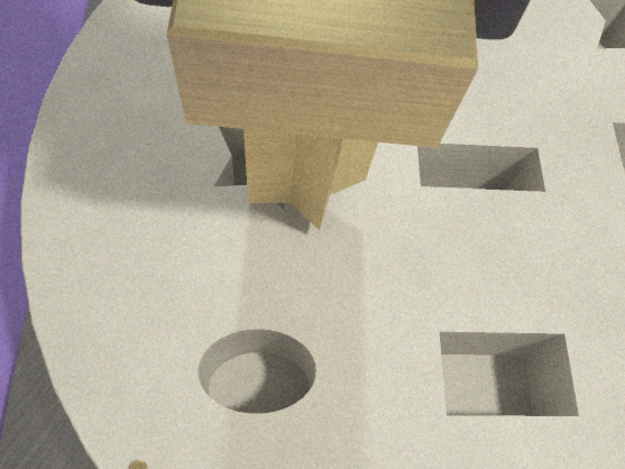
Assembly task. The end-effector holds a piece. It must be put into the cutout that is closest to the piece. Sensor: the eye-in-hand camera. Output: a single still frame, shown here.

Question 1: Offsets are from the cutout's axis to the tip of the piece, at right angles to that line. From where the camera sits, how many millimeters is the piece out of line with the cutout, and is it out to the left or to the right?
12 mm, to the right

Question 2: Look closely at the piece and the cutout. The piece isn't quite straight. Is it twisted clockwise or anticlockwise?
clockwise

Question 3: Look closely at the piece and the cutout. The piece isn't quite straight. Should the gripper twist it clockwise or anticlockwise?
anticlockwise

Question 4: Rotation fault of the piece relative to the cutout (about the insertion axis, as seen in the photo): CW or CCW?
CW

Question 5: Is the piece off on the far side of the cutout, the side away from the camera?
No

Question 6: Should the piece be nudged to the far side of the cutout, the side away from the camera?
Yes
